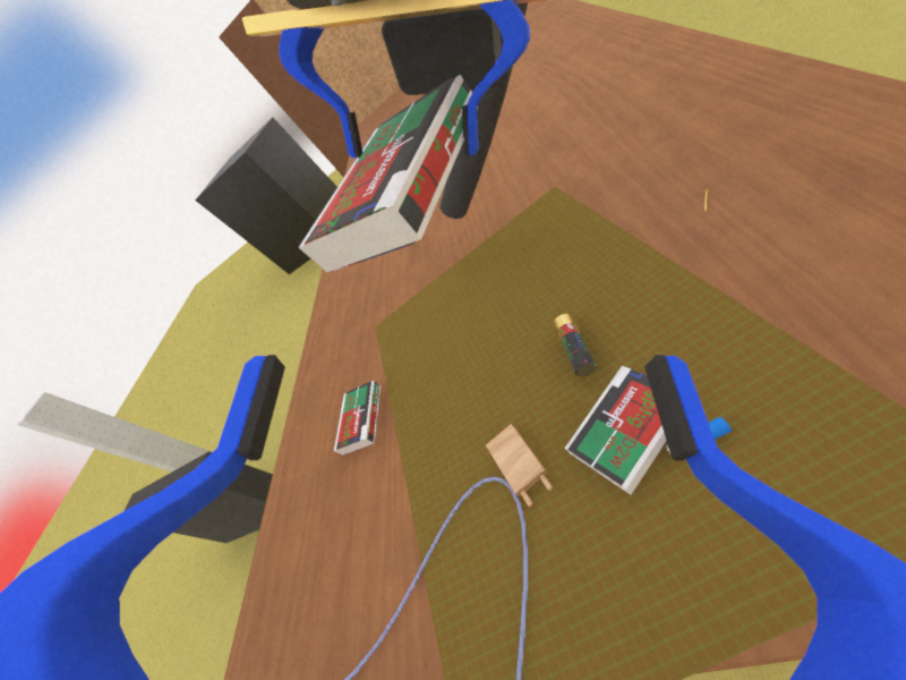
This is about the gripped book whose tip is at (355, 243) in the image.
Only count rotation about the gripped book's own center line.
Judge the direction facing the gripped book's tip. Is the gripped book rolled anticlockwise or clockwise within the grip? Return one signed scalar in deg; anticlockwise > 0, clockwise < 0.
25

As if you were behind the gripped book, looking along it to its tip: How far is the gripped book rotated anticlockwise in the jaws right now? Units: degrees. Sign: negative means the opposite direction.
-25

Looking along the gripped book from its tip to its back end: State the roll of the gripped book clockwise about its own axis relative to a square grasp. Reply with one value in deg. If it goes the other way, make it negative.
-25

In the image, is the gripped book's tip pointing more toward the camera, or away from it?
toward

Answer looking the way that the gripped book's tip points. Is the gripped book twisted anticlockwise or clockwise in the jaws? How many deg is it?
25° clockwise
